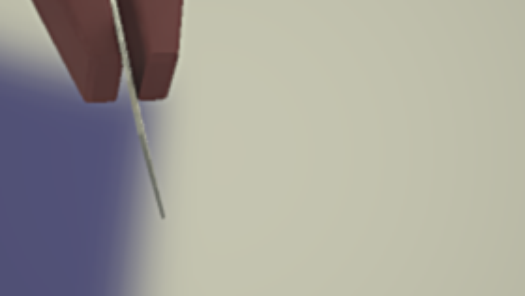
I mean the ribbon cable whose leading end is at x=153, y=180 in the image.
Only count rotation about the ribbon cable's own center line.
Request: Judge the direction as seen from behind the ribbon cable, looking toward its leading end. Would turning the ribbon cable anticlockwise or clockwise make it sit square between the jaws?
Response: anticlockwise
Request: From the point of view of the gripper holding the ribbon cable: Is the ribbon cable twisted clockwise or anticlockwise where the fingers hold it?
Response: clockwise
